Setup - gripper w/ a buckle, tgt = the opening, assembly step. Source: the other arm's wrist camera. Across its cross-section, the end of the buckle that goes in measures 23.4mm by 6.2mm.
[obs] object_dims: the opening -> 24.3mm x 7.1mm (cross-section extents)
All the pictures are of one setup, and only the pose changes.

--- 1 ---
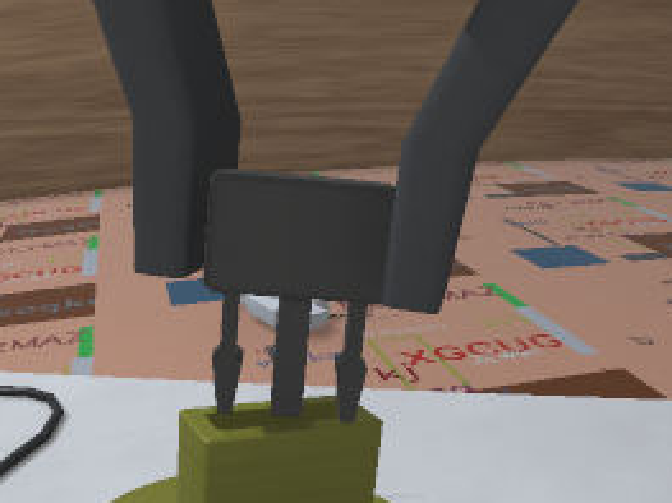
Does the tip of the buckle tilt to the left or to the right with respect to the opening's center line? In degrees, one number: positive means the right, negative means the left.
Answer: 0

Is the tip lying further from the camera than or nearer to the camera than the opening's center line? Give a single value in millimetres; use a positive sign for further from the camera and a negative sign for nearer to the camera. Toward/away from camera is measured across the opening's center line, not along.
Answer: -2.7

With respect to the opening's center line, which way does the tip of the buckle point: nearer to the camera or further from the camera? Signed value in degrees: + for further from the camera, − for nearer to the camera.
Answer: 0

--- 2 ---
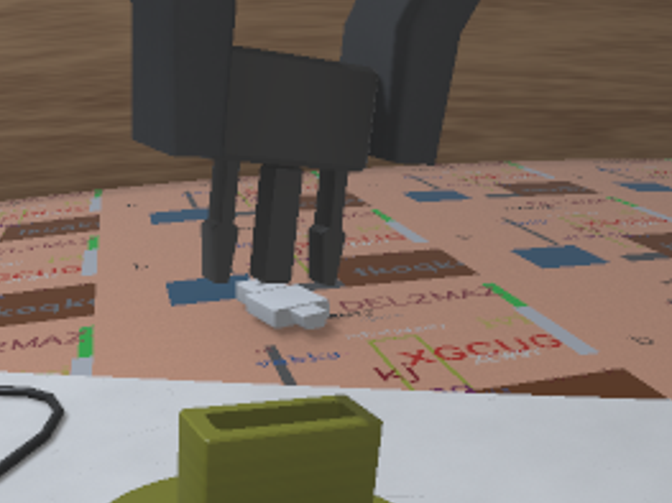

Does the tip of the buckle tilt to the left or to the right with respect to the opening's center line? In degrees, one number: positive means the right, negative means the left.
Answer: -1

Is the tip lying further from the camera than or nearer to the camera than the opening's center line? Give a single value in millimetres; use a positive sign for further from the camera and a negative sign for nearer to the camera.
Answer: 8.2

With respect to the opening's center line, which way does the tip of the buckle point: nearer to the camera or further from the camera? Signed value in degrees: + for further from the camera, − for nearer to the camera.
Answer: -3

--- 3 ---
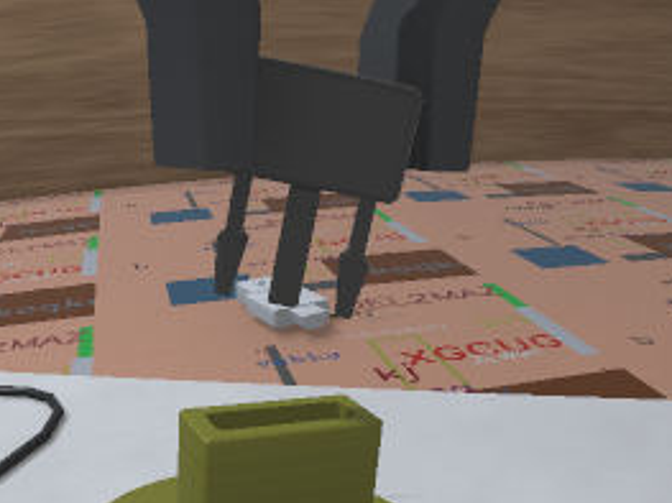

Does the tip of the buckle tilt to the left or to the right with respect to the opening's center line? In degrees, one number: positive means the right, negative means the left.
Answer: -6

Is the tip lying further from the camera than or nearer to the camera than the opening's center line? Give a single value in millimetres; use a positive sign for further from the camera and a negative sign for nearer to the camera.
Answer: 2.5

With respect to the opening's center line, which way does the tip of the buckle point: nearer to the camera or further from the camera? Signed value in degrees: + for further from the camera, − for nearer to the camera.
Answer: 4
